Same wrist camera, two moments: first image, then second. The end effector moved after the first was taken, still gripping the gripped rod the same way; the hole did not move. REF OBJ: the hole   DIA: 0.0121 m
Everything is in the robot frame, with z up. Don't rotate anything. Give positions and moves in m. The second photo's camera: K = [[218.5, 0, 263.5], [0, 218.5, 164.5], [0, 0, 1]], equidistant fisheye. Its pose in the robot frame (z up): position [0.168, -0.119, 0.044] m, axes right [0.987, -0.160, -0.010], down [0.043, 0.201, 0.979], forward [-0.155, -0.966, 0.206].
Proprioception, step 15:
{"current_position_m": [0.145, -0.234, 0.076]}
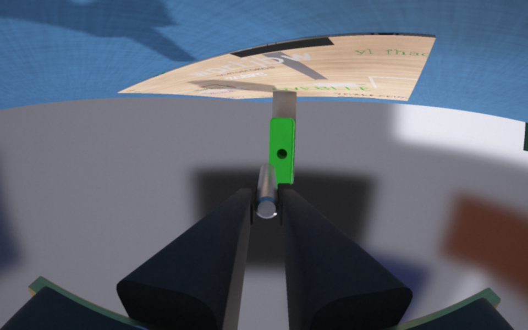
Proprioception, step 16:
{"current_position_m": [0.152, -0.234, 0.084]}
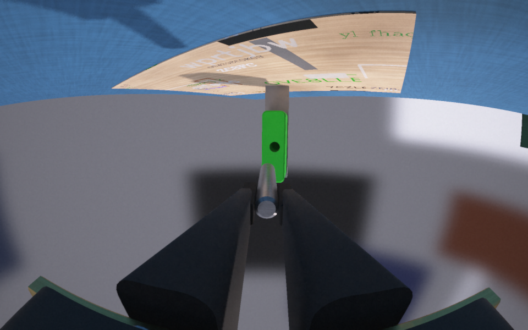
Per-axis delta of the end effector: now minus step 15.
[0.007, 0.000, 0.008]

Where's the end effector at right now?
[0.152, -0.234, 0.084]
